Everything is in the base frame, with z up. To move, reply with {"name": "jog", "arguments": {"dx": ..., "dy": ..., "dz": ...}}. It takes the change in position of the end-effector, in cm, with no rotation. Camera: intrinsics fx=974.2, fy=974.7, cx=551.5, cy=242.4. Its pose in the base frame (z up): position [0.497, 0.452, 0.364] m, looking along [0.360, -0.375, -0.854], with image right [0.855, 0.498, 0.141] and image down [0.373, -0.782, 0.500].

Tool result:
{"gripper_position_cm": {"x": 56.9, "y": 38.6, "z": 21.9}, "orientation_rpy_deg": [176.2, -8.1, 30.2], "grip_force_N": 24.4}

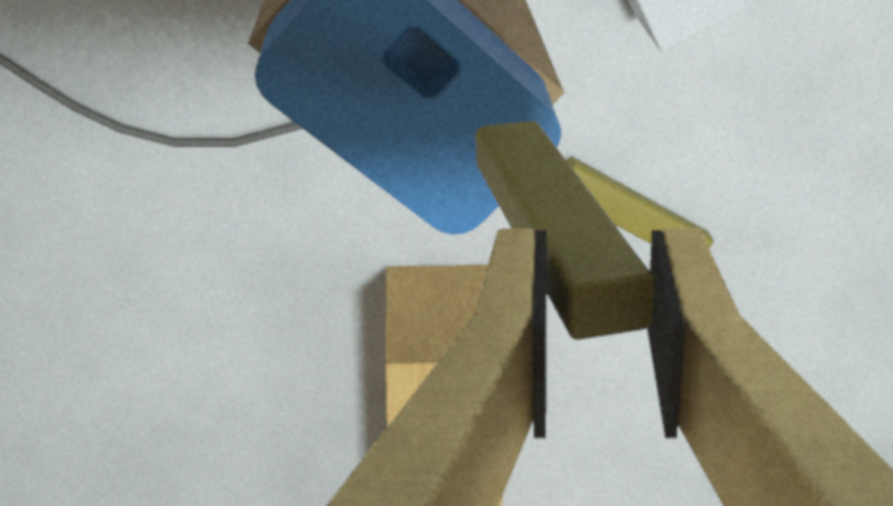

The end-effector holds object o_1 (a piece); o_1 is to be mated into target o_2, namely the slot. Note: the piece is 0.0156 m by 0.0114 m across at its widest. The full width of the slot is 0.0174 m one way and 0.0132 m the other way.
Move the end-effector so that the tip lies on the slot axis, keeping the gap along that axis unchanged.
{"name": "jog", "arguments": {"dx": -2.1, "dy": -0.1, "dz": 0.0}}
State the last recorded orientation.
[176.2, -8.1, 30.2]
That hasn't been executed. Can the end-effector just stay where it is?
{"name": "jog", "arguments": {"dx": 0.0, "dy": 0.0, "dz": 0.0}}
